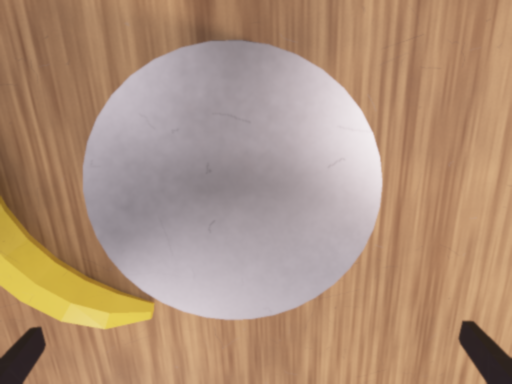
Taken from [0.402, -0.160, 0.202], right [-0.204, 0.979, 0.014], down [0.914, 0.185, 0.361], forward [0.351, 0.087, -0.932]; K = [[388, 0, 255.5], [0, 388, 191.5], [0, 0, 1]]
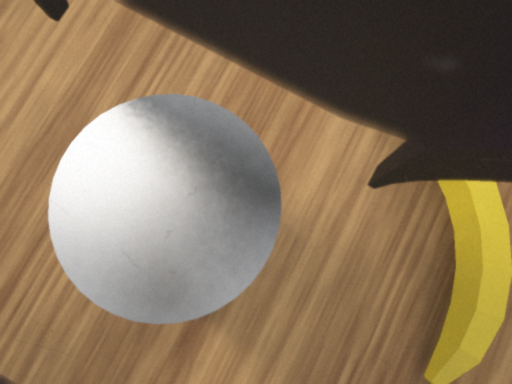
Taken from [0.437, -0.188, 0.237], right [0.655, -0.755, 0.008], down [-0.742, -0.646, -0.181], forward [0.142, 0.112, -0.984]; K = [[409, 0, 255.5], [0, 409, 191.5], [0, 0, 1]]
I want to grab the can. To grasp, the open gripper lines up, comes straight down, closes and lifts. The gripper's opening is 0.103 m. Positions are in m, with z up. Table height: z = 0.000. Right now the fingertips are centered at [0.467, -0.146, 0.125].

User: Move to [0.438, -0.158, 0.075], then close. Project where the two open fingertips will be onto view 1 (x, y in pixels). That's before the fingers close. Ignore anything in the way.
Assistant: [82, 156] and [386, 153]

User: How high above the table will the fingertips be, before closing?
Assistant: 0.075 m

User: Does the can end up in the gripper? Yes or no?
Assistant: Yes

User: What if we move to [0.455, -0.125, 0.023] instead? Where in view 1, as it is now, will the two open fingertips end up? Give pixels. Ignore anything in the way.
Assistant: [192, 174] and [404, 172]

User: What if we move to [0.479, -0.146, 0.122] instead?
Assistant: [49, 361] and [436, 355]

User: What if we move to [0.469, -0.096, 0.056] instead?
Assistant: [245, 241] and [485, 238]

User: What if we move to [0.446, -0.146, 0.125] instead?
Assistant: [45, 261] and [496, 256]
